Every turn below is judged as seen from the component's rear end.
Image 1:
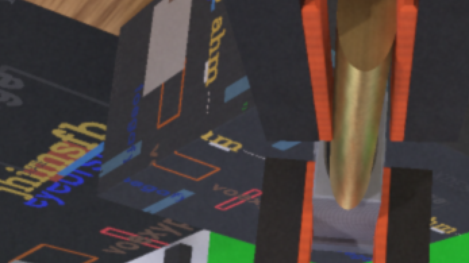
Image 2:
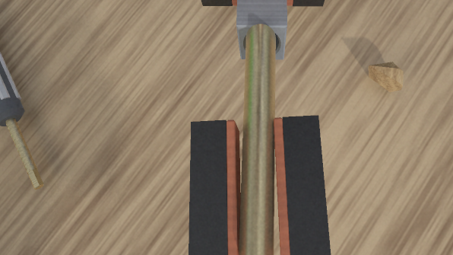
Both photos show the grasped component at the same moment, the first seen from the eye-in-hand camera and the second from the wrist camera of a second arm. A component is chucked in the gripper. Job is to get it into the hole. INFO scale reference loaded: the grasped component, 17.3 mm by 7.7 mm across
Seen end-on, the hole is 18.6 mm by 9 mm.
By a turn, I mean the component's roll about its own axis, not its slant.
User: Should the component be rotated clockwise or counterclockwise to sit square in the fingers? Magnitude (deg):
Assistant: counterclockwise, 3°
